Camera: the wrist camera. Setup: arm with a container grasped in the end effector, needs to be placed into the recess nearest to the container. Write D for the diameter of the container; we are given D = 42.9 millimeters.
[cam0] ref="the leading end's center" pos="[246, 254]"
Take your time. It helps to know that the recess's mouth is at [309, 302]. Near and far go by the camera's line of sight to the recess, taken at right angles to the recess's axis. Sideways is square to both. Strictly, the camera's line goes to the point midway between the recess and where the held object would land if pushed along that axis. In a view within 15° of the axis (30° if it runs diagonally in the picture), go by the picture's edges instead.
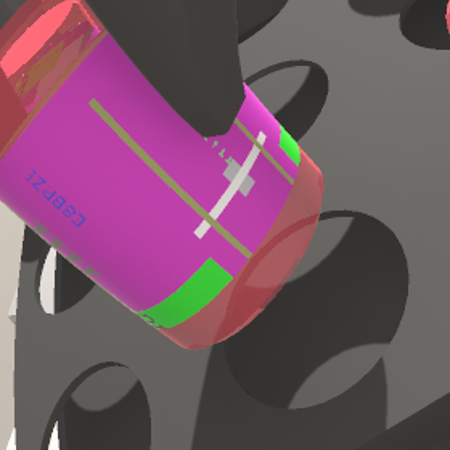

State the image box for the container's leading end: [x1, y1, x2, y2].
[182, 175, 321, 345]

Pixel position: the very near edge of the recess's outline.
[376, 363]

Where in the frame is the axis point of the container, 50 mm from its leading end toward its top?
[58, 66]

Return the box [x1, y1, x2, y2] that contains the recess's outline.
[223, 210, 408, 407]

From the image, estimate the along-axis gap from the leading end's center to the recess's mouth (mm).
15.5 mm

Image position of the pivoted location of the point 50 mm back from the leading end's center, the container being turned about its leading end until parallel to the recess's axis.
[80, 63]

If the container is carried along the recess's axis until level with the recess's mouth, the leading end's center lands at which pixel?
[286, 294]

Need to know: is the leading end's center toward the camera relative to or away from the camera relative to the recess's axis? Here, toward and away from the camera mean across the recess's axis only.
Away

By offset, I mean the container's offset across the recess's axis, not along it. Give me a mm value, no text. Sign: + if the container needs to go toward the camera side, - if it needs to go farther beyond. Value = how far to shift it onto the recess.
6.3

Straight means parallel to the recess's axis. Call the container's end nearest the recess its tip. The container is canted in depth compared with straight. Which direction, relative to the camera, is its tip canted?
Toward the camera
